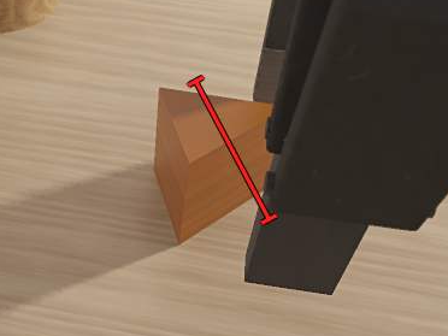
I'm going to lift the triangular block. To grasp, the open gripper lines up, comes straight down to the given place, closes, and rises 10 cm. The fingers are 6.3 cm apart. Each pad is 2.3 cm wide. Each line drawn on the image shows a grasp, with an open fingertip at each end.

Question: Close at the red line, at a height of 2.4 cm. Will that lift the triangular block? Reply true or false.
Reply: true
